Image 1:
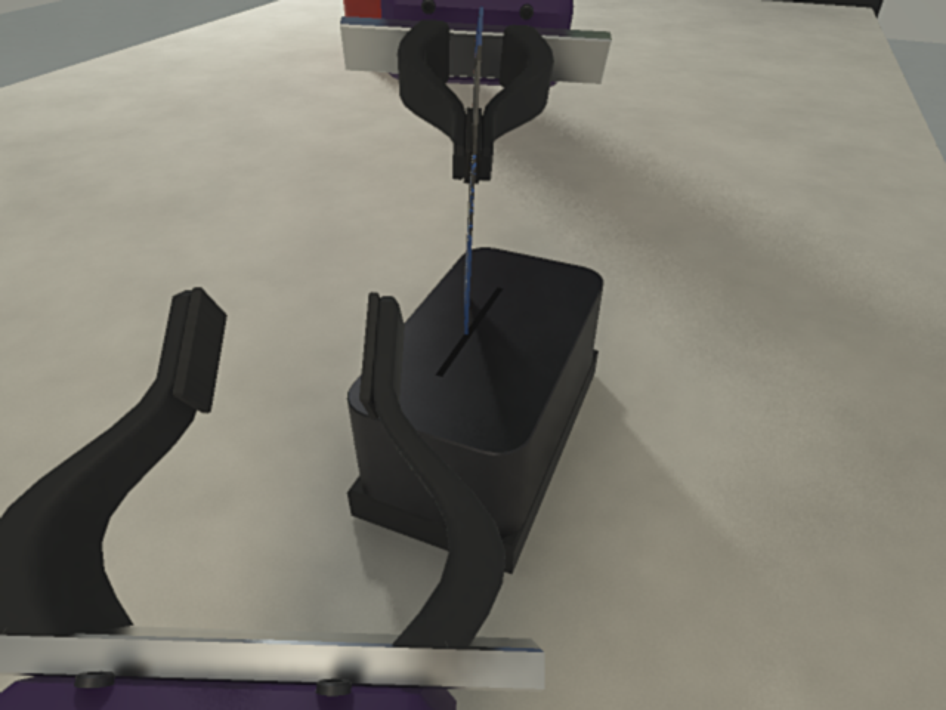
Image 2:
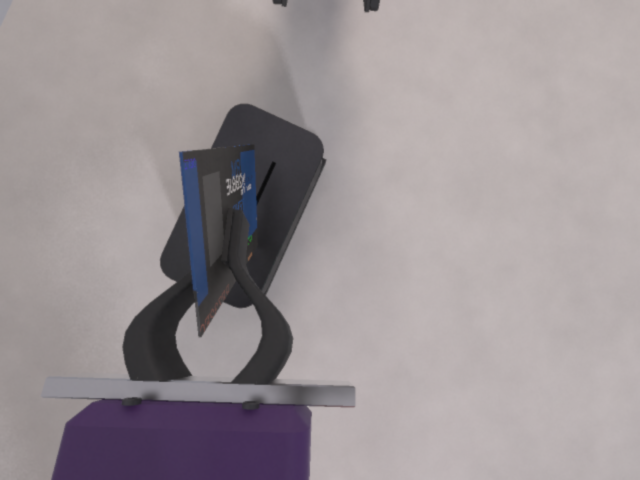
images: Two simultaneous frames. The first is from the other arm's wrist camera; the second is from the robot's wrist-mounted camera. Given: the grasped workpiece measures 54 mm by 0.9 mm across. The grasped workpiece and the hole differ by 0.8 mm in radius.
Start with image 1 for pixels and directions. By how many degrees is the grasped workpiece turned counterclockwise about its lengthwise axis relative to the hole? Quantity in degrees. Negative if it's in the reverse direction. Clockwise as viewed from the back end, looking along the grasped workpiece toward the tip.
23
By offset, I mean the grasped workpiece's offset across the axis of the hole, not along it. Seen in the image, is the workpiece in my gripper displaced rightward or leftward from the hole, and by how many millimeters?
Leftward, 2.3 mm
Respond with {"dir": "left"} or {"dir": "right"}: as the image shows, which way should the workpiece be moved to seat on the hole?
{"dir": "right"}
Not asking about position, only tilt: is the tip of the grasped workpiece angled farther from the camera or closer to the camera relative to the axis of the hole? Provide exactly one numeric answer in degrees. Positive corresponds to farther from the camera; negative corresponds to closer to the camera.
-19
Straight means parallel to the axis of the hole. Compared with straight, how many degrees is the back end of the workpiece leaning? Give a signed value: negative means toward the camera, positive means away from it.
+19°
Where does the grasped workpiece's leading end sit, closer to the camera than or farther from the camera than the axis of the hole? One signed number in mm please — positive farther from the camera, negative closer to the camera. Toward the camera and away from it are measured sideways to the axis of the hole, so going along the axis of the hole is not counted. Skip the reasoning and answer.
-3.7
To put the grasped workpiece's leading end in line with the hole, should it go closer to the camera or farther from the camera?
Farther
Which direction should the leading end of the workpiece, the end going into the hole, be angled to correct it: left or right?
right
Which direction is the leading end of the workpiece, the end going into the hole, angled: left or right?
left
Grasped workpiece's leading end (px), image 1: (465, 309)
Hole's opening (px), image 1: (472, 328)
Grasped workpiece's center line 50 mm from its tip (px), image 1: (472, 153)
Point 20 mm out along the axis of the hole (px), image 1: (472, 279)
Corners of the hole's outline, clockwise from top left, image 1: (497, 287), (503, 288), (442, 377), (434, 375)
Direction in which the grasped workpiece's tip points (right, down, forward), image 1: [-0.05, 0.94, 0.34]
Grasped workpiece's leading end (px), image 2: (255, 197)
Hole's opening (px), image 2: (254, 206)
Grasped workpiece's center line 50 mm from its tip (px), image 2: (228, 220)
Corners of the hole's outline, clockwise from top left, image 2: (272, 161), (276, 162), (235, 252), (231, 250)
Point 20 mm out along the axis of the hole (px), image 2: (247, 201)
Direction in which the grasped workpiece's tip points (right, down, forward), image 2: [0.01, -0.31, 0.95]
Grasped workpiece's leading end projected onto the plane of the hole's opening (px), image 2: (258, 200)
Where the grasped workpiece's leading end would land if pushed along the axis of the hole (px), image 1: (465, 334)
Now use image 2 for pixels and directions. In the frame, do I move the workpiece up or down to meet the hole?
down
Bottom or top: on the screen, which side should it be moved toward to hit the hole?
bottom
